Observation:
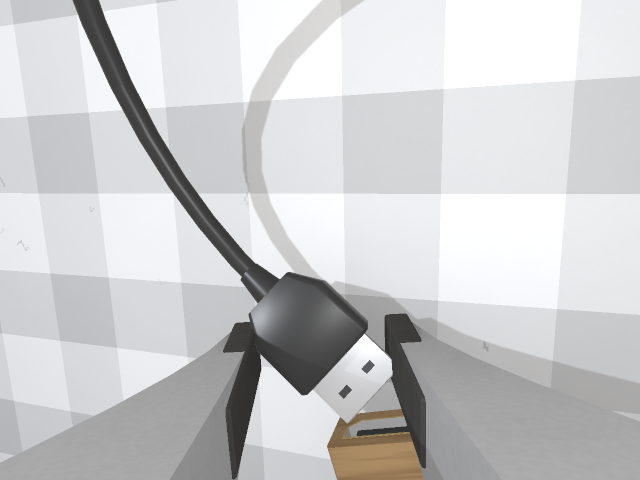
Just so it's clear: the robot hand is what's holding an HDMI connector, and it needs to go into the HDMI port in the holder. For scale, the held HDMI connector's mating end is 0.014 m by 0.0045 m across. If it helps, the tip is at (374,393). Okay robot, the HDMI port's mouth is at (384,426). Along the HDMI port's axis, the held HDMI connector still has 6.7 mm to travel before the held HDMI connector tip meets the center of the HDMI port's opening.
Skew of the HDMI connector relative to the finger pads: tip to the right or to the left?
Right
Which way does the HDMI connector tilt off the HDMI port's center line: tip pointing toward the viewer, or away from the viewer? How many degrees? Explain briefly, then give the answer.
If it were straight, the HDMI connector would be seen about 64° from end-on
It's seen about 80° from end-on
Its rear end leans 80 - 64 = 16° away from the viewer, so its tip points toward the viewer
Answer: 16 degrees toward
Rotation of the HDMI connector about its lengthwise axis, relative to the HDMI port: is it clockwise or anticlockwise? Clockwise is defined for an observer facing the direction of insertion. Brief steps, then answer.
Across its tip, its midline runs from (348,420) to (399,365)
Matched to the HDMI port, that would run from (350,415) to (399,369)
So it's rolled about 18° anticlockwise
Answer: Anticlockwise
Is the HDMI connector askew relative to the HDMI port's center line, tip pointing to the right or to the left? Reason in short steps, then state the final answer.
Tip at (374,393)
20 mm back along its center line: (296,318)
If it were straight, that would be at (345,291)
The difference has a component of 55.3 px to the left
At about 5.34 px/mm, that's 55.3 / 5.34 = 10.4 mm
Its rear end leans asin(10.4 / 20) = 31° that way, so its tip points to the right
Answer: Right
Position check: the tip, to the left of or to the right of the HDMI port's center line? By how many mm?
0.1 mm left
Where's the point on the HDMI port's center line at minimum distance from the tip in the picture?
(374,393)
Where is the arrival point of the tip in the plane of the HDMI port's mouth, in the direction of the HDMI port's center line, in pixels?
(383,426)
